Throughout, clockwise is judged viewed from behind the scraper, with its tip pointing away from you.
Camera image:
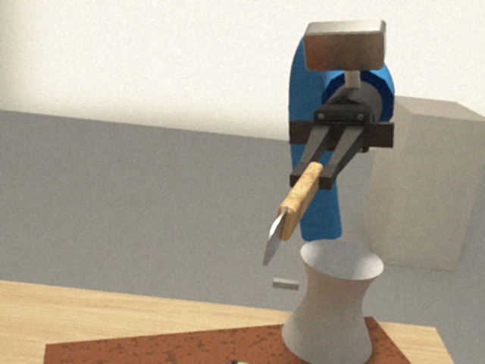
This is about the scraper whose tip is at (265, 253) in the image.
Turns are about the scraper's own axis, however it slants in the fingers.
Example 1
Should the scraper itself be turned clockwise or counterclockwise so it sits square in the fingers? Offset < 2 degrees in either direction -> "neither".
clockwise
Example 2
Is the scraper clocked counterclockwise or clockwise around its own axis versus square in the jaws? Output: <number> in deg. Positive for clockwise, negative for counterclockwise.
-13
